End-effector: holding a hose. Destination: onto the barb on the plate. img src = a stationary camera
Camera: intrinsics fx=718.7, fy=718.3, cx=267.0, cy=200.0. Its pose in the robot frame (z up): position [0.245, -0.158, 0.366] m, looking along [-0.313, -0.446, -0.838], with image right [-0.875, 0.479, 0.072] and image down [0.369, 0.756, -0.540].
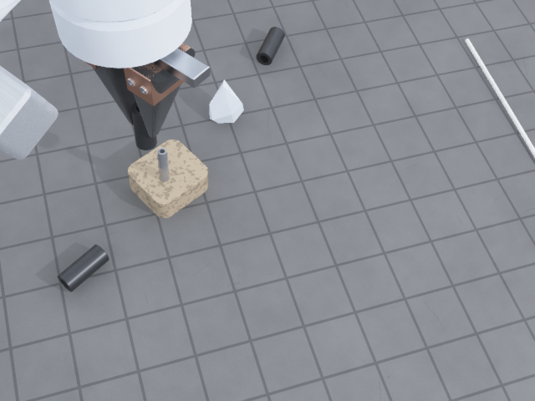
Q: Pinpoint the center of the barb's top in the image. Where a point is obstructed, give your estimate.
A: (162, 151)
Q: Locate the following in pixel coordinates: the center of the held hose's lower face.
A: (146, 142)
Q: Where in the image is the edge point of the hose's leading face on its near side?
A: (147, 150)
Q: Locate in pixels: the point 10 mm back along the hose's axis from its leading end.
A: (145, 130)
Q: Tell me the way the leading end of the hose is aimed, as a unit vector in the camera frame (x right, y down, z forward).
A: [-0.05, 0.62, 0.78]
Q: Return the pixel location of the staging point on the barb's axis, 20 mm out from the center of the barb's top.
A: (160, 128)
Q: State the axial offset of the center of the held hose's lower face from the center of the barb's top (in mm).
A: 2.7 mm
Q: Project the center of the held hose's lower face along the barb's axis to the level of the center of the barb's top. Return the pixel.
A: (146, 145)
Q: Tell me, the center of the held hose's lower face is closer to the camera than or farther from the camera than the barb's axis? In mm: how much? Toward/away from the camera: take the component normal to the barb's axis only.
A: farther, 4.6 mm
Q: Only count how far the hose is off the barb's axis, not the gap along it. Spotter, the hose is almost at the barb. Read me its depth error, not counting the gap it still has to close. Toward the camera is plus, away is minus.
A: -4.6 mm
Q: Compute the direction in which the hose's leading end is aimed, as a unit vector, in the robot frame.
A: [0.03, 0.09, -1.00]
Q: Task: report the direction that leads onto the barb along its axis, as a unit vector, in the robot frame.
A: [0.00, 0.00, -1.00]
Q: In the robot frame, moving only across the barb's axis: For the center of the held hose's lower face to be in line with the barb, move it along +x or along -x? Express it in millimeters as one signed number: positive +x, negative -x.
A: -6.1
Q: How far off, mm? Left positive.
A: 8.1 mm
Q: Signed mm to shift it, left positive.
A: -8.1 mm
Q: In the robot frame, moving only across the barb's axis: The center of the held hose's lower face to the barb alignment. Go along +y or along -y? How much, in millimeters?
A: +y, 7.0 mm
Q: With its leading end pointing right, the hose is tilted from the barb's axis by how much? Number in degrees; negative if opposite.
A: 0
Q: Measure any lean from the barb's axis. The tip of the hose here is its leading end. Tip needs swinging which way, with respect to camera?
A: Away from the camera.
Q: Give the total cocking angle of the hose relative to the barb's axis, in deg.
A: 6°
